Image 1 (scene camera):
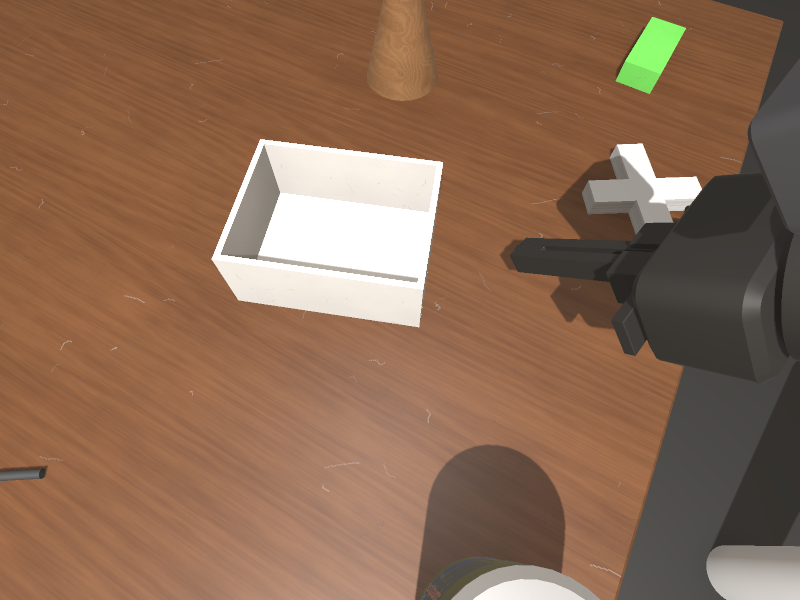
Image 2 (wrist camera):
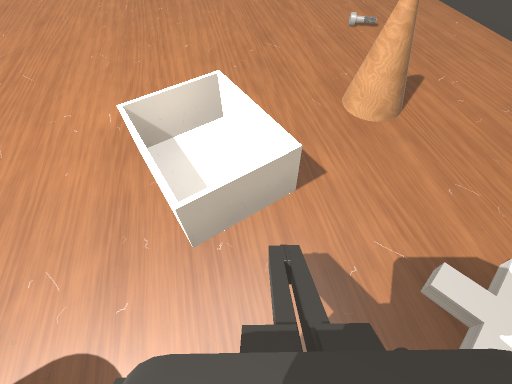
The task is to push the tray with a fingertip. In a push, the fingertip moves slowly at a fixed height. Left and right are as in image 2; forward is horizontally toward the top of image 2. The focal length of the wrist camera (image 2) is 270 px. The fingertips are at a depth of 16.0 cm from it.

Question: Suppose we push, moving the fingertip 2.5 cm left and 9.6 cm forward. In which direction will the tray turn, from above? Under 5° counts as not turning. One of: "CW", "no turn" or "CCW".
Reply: CCW

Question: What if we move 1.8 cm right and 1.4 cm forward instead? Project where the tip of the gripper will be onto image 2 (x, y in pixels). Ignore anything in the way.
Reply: (310, 233)

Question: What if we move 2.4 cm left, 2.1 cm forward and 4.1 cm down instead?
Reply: (247, 251)
